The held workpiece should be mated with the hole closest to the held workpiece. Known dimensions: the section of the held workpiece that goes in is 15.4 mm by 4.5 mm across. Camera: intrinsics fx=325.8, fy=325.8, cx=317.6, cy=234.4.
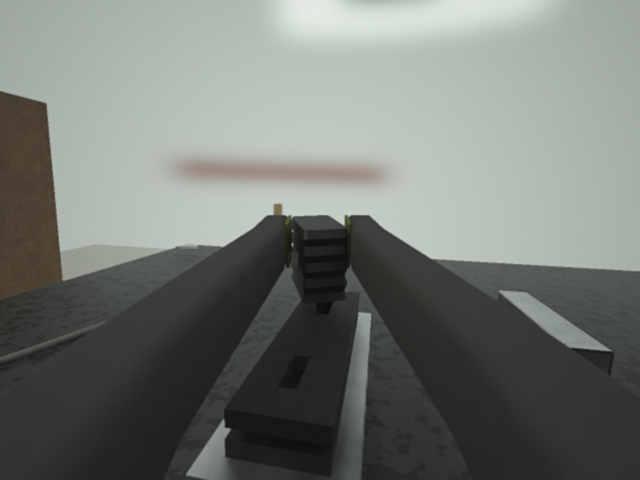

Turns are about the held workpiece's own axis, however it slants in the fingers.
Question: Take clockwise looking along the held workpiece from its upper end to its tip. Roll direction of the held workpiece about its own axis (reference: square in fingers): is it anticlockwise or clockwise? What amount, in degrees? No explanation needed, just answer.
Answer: anticlockwise, 14 deg
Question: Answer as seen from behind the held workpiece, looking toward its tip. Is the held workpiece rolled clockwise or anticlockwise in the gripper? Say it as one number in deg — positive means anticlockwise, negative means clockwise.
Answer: 14
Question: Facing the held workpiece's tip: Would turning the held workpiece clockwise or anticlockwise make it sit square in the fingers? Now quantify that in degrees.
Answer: anticlockwise, 14 deg
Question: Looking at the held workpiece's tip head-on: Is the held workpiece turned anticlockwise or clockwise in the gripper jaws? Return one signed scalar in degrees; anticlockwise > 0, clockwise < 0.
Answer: -14
